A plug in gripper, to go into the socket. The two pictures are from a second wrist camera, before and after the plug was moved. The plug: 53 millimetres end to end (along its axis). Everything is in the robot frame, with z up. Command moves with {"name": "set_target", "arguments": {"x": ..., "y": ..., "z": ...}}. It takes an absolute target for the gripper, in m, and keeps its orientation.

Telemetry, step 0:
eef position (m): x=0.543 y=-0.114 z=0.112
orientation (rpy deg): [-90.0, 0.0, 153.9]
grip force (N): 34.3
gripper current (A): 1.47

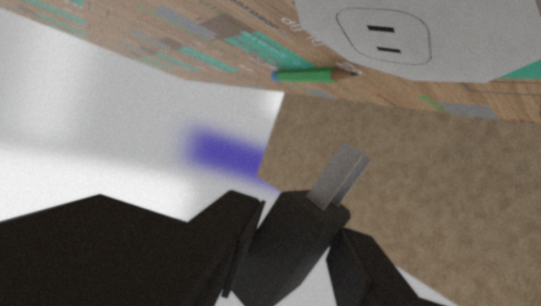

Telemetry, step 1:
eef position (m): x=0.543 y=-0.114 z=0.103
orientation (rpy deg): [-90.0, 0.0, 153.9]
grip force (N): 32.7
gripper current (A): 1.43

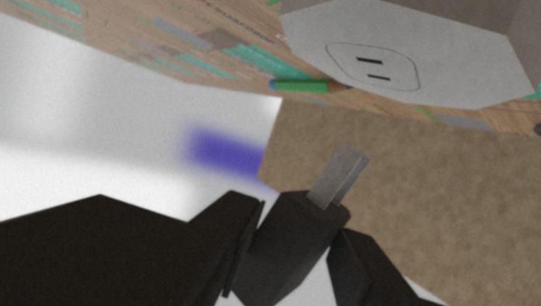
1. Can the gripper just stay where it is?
{"name": "set_target", "arguments": {"x": 0.543, "y": -0.114, "z": 0.103}}
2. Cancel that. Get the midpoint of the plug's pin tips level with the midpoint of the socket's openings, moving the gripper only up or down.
{"name": "set_target", "arguments": {"x": 0.543, "y": -0.114, "z": 0.078}}
